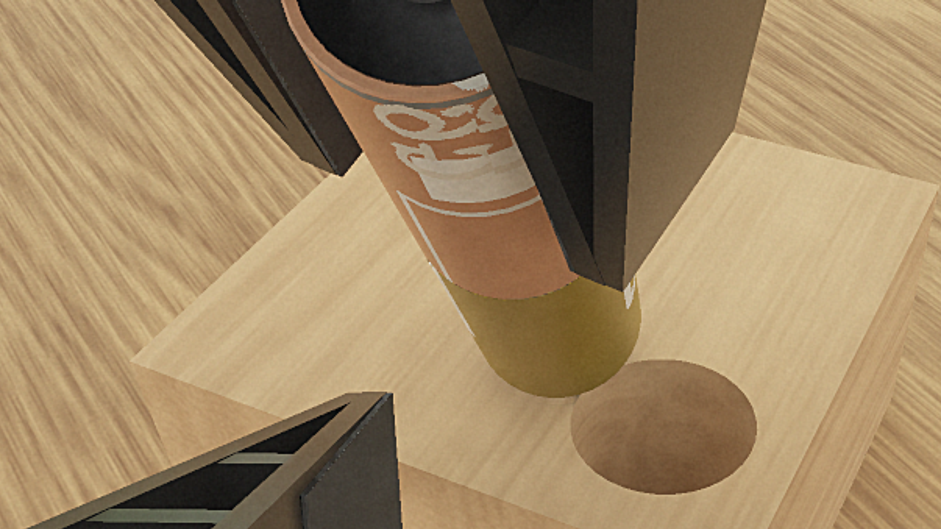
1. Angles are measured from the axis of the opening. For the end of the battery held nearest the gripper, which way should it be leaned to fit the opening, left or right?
right
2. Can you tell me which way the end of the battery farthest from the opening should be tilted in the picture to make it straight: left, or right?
Right
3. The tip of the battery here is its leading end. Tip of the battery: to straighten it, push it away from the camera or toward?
Toward
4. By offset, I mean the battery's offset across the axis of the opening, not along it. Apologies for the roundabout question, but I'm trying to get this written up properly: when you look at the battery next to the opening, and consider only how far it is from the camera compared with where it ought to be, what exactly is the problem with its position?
It's too far from the camera
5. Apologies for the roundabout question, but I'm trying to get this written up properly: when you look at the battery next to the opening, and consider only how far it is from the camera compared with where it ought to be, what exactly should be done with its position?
Move it closer to the camera
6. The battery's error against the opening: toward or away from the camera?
Away
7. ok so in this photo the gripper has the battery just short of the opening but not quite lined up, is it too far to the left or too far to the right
too far to the left
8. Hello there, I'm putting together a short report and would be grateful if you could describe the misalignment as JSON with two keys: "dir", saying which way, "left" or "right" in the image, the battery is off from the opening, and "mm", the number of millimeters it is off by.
{"dir": "left", "mm": 11.2}
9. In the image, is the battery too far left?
Yes
